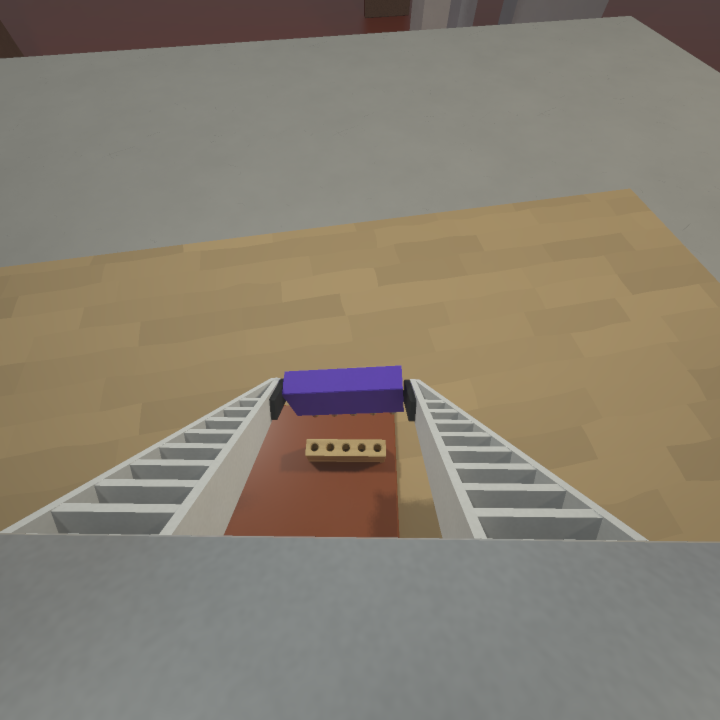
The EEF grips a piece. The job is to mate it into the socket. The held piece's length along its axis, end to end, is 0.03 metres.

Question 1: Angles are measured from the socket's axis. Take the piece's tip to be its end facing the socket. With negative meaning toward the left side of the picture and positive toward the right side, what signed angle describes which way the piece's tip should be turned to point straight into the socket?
-7°

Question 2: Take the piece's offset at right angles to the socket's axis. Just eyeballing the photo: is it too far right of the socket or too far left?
It's too far right.

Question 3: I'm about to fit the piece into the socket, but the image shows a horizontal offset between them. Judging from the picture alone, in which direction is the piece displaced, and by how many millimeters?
Right, 4.6 mm.

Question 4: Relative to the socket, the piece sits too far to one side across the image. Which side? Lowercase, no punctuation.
right

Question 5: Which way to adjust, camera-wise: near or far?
Near.

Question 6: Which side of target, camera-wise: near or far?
Far.

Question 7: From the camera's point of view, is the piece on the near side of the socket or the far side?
The far side.
